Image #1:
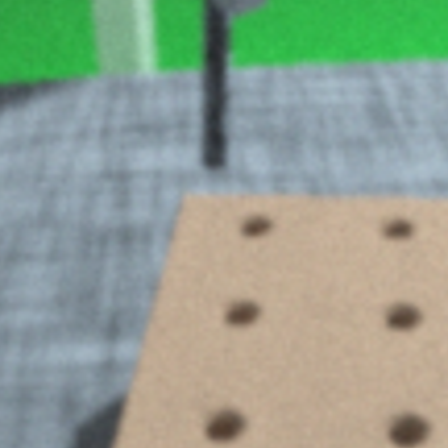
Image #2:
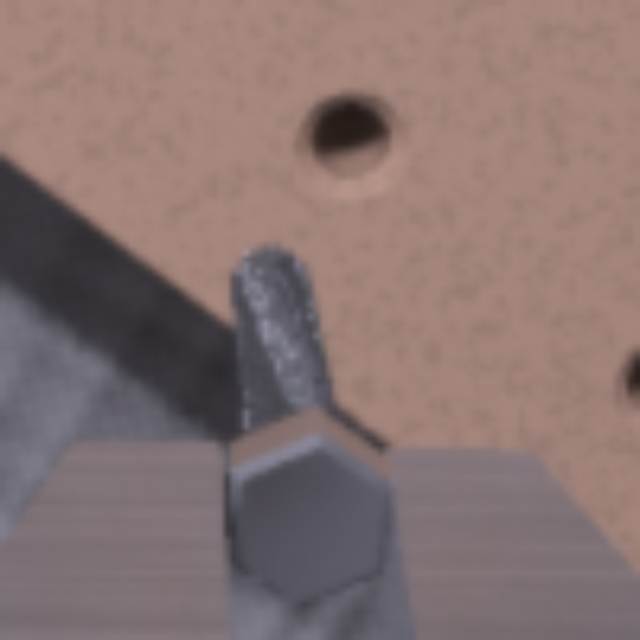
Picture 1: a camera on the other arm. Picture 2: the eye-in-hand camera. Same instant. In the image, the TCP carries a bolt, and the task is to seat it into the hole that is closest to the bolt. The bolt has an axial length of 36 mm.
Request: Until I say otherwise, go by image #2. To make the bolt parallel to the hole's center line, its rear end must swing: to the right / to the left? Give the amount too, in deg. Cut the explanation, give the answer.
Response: 1 degree left
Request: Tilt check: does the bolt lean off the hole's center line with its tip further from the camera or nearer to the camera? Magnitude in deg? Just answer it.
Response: 4 degrees further
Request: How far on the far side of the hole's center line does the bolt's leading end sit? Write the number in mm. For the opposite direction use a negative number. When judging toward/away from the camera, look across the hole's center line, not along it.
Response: -2
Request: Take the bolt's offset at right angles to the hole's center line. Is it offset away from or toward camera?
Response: Toward
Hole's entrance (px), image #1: (239, 312)
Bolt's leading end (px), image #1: (214, 164)
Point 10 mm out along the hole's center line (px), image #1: (237, 265)
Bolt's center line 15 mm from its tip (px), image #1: (215, 82)
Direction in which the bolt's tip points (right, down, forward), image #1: [-0.04, 0.87, 0.50]
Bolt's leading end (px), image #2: (270, 284)
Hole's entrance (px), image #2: (352, 146)
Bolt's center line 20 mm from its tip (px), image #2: (289, 402)
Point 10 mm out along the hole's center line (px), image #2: (362, 195)
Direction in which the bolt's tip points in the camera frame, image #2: [-0.02, -0.20, 0.98]
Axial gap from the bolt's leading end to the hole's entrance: 27 mm
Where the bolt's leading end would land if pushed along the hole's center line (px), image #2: (256, 140)
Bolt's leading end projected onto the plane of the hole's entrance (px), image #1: (221, 294)
